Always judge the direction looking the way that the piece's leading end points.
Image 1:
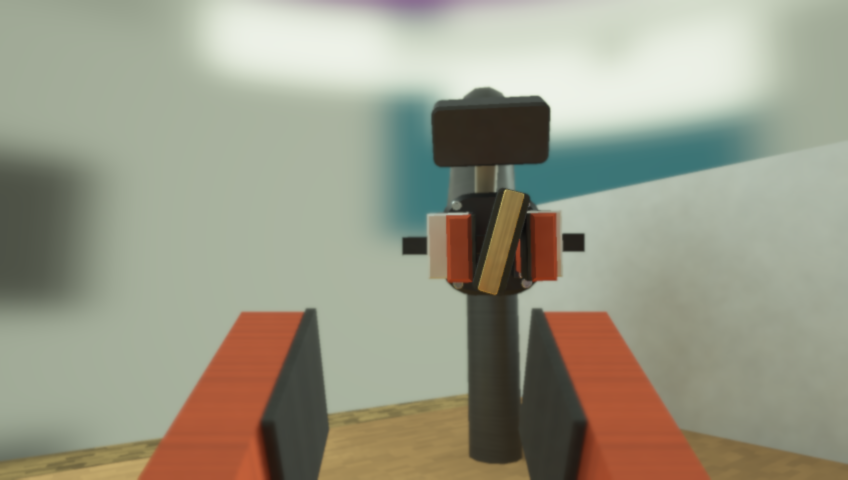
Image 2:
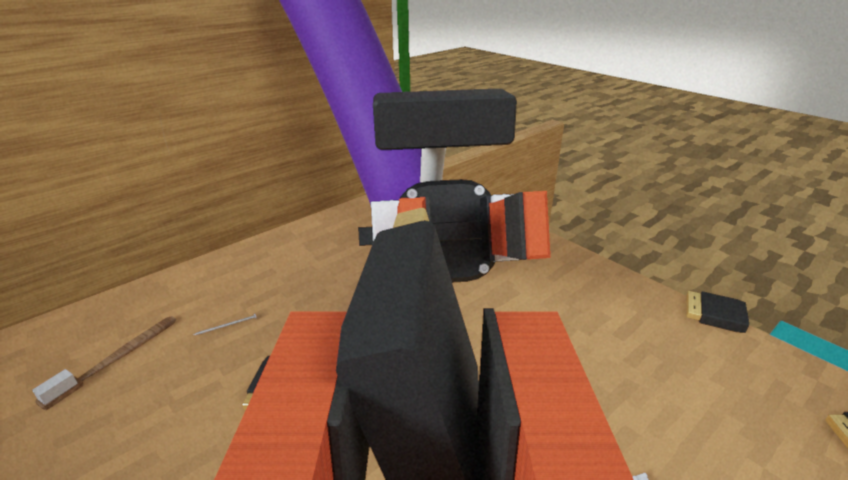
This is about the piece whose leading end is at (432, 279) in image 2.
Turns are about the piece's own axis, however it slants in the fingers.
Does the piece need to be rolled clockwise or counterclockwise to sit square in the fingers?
clockwise
